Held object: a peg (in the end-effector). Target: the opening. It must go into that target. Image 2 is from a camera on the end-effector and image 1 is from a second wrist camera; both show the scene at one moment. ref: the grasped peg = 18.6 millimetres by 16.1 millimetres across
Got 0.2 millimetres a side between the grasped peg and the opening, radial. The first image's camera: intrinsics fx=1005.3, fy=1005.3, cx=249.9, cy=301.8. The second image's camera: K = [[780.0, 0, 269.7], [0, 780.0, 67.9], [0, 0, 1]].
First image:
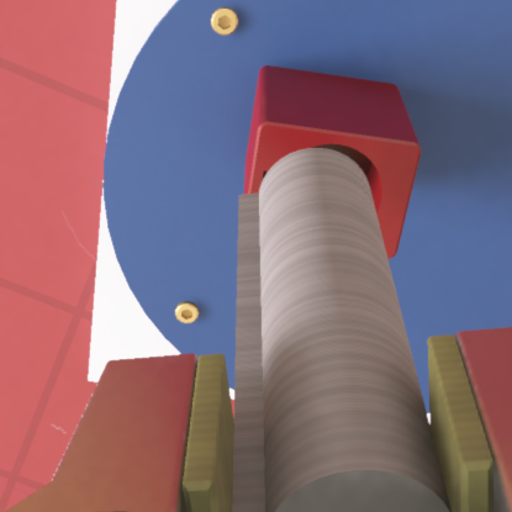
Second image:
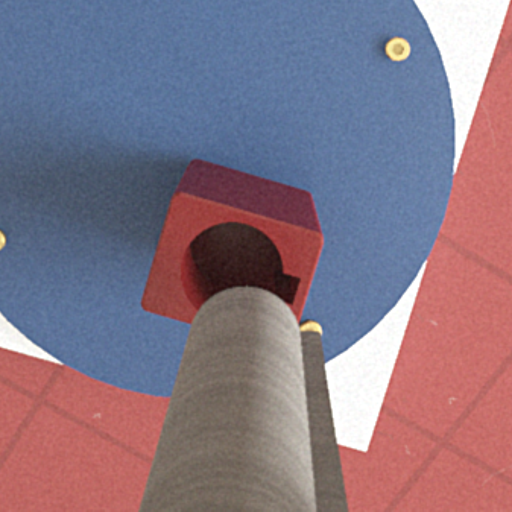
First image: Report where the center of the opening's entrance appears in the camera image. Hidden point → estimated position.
(329, 193)
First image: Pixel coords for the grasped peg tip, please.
(314, 200)
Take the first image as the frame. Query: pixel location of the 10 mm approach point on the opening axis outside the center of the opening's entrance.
(333, 220)
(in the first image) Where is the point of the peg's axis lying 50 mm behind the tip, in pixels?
(342, 413)
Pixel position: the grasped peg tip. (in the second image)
(244, 342)
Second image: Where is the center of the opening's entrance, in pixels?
(232, 272)
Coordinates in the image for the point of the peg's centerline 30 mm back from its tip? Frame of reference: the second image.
(234, 456)
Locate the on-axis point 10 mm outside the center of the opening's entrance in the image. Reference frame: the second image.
(229, 294)
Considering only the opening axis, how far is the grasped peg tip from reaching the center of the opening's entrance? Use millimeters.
14.2 mm
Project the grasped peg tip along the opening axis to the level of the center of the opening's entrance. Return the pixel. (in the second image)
(247, 305)
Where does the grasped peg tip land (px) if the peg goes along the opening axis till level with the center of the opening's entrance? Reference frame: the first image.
(310, 163)
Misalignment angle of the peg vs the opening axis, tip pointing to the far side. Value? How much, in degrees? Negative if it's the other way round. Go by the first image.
-1.3
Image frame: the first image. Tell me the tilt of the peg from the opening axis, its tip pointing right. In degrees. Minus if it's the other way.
-0.6
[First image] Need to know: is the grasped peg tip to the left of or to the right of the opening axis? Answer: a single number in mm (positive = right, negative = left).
-2.4
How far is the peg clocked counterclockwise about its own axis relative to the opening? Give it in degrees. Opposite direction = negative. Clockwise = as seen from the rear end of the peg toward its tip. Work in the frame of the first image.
14.4
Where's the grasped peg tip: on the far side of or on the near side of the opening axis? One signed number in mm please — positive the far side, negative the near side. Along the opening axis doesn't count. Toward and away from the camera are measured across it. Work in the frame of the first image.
-5.4
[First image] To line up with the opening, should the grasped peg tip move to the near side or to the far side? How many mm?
far side, 5.4 mm
